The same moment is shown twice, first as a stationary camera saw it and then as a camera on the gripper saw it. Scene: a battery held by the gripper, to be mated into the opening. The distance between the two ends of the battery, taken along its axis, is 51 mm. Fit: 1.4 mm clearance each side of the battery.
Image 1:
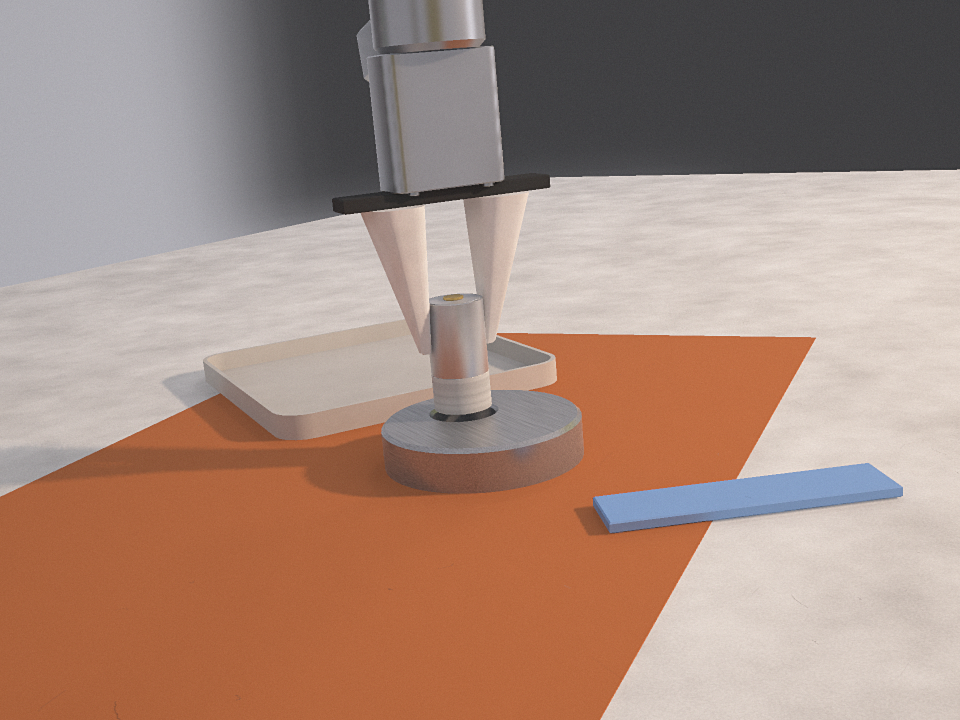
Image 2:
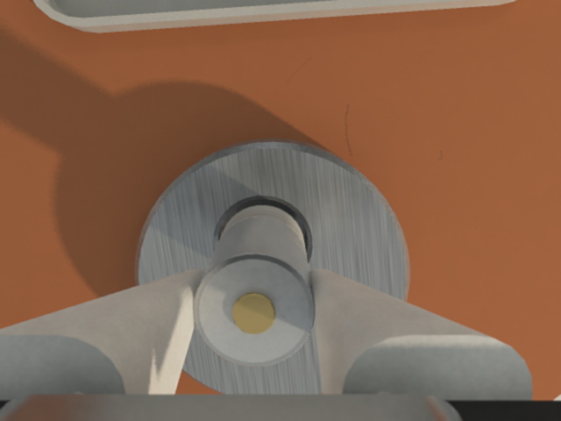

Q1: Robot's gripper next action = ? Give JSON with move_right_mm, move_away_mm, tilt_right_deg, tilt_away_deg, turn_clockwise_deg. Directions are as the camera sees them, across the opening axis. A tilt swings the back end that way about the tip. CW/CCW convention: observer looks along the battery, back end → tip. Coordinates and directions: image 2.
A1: {"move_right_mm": 0.0, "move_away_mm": 0.3, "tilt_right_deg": 0, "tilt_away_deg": 0, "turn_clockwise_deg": 0}
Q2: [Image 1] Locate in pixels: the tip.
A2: (463, 406)
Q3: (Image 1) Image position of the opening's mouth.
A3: (463, 411)
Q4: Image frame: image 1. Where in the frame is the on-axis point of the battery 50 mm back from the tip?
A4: (453, 298)
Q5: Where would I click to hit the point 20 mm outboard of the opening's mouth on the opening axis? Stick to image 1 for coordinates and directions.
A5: (460, 368)
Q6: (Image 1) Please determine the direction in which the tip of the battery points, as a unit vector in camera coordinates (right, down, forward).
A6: [0.09, 0.97, 0.24]
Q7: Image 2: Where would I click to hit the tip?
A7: (262, 245)
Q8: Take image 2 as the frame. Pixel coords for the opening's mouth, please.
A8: (262, 244)
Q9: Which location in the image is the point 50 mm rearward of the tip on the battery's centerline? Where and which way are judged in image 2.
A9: (254, 312)
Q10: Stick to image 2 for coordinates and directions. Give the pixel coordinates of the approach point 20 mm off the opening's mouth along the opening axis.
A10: (260, 264)
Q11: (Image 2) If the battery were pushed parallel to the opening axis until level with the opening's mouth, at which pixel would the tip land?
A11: (262, 243)
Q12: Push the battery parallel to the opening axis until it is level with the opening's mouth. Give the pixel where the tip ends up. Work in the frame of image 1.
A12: (463, 411)
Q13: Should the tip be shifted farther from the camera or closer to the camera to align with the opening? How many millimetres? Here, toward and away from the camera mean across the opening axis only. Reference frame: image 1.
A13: closer, 0.3 mm
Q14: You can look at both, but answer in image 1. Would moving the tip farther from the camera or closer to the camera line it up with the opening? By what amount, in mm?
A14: closer, 0.3 mm
